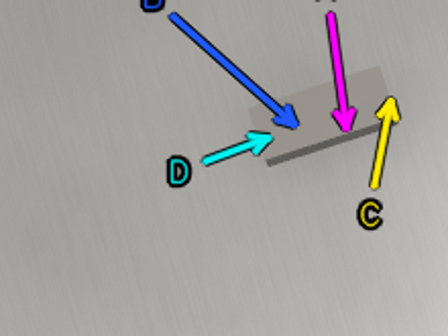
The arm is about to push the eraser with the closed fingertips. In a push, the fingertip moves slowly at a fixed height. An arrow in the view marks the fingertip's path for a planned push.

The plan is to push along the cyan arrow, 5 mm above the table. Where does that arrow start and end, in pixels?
From (205, 161) to (268, 137)

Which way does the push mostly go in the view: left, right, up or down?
right

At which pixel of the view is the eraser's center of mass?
(323, 116)

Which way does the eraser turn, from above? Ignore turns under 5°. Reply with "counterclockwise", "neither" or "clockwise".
neither
